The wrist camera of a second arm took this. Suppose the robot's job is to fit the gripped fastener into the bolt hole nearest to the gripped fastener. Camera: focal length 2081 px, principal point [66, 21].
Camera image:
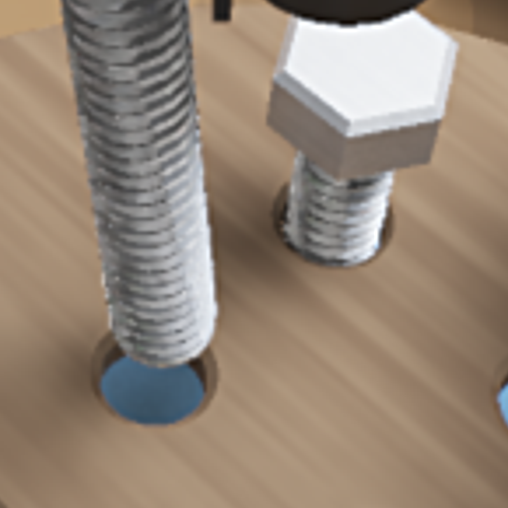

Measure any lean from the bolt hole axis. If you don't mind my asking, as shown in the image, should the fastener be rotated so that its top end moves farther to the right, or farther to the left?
Its top end should move 6.6° farther to the right.
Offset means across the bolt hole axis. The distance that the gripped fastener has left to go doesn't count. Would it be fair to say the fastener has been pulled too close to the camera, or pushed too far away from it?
pushed
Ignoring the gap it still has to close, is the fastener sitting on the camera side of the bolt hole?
No
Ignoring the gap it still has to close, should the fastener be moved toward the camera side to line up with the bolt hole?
Yes
